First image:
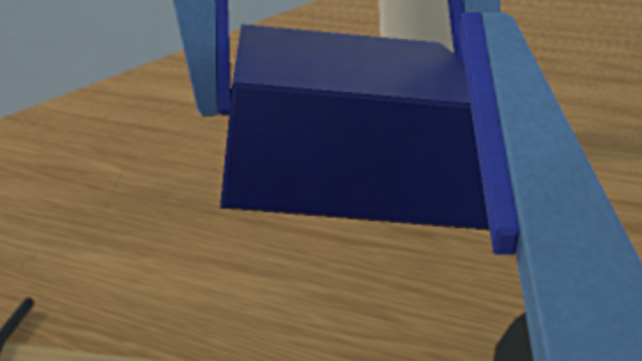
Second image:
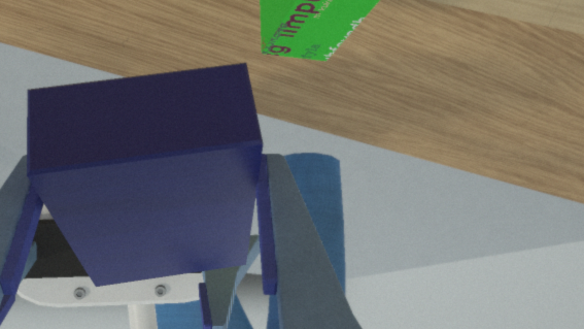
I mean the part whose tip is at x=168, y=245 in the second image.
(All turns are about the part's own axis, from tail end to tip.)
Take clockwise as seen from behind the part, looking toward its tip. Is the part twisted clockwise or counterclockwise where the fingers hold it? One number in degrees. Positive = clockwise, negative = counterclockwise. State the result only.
-8
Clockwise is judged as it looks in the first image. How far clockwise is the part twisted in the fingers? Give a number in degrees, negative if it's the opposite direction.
8
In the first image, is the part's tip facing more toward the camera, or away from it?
Toward
